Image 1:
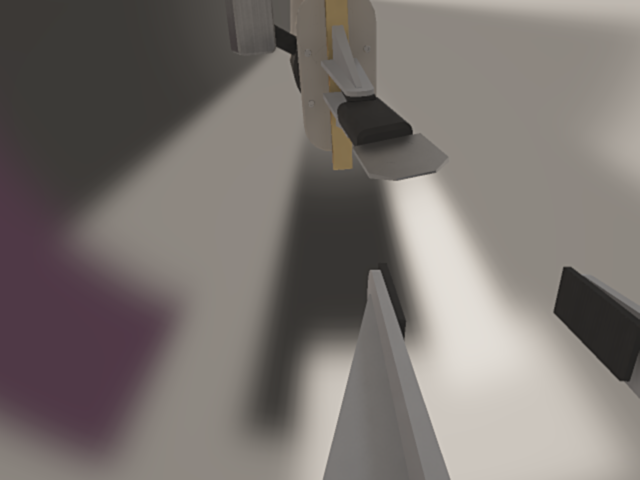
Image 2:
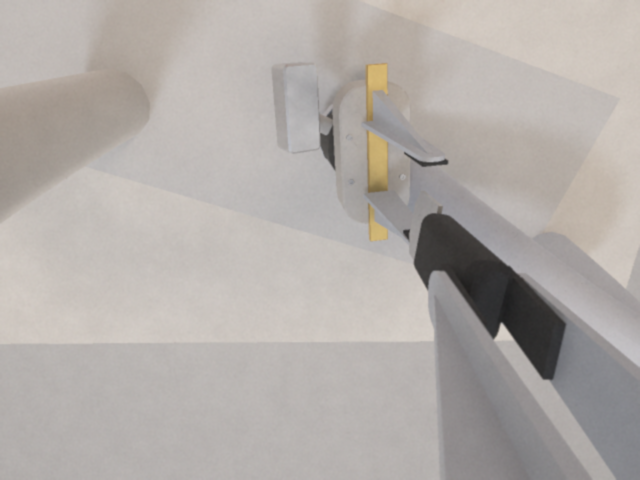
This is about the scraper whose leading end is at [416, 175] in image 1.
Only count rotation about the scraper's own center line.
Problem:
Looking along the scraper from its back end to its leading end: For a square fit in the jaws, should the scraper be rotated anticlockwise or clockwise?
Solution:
anticlockwise
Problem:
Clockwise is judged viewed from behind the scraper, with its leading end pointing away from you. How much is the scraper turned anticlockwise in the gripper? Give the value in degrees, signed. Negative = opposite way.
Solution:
-6.1
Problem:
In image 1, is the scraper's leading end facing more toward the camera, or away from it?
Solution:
toward
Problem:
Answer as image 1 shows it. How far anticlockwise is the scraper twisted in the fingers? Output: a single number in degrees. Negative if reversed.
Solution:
6.1
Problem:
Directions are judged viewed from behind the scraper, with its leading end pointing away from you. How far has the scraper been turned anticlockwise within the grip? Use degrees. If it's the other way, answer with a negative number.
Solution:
-6.1
